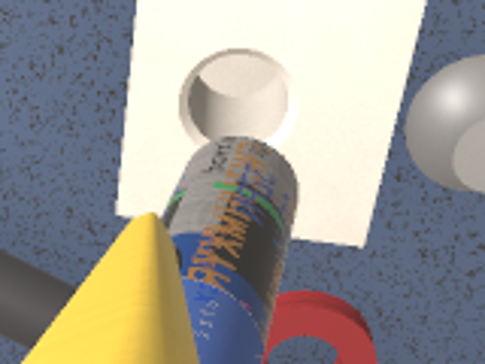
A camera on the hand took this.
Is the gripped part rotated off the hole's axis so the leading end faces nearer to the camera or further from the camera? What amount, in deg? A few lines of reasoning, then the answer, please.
Leading end at (239, 190)
30 mm back along its center line: (209, 277)
If it were straight, that would be at (241, 281)
The difference has a component of 2.4 px nearer to the camera
At about 5.61 px/mm, that's 2.4 / 5.61 = 0.4 mm
Its tail end leans asin(0.4 / 30) = 1° that way, so its leading end points further from the camera
Final answer: further, 1°

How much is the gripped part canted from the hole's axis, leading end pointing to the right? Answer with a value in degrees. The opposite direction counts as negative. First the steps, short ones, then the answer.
Leading end at (239, 190)
30 mm back along its center line: (209, 277)
If it were straight, that would be at (241, 281)
The difference has a component of 31.9 px to the left
At about 6.66 px/mm, that's 31.9 / 6.66 = 4.8 mm
Its tail end leans asin(4.8 / 30) = 9° that way, so its leading end points to the right
Final answer: +9

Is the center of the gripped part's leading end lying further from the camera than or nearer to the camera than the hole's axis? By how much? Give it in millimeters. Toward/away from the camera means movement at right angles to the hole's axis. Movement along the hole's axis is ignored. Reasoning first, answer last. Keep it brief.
Leading end at (239, 190), hole at (238, 106)
Gap along the axis ≈ 38.7 mm
Pushed straight in, it lands at (238, 106)
Its miss has a component of 0.2 px further from the camera
Scale that way ≈ 4.42 px/mm
Offset = 0.2 / 4.42 = 0.0 mm
Final answer: 0.0 mm

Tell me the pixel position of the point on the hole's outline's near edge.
(237, 57)

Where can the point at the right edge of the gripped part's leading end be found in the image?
(299, 193)

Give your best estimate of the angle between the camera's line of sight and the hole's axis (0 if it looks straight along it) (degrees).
22°

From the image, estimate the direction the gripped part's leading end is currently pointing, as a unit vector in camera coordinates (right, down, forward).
[0.22, -0.49, 0.85]
